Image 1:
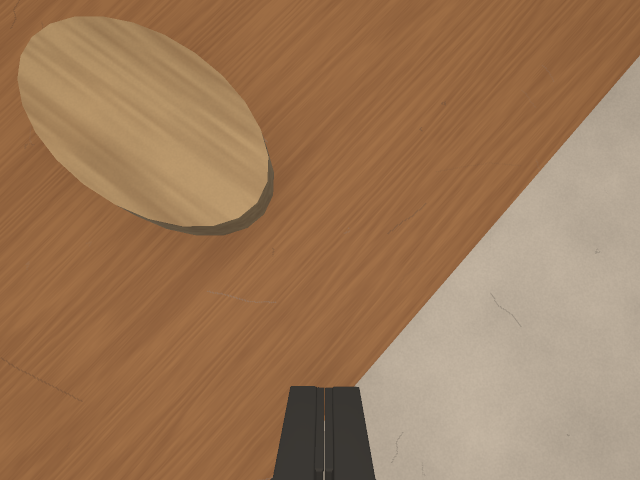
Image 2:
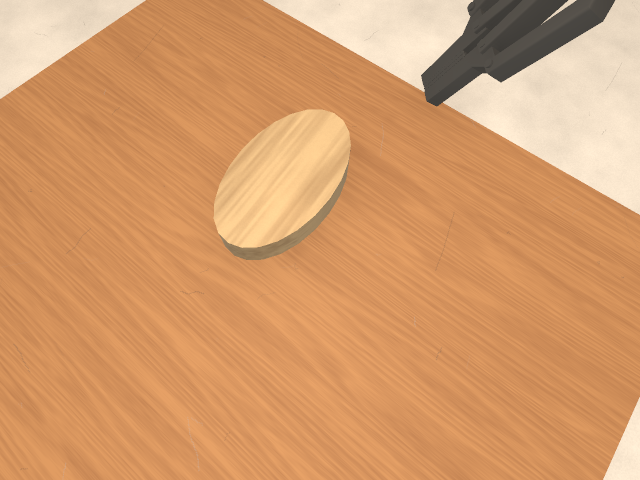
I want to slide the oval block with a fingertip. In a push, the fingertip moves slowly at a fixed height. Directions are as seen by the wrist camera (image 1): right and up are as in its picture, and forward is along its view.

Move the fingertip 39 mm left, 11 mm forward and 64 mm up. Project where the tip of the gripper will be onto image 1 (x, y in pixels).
[213, 205]

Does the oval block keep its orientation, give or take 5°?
Yes.
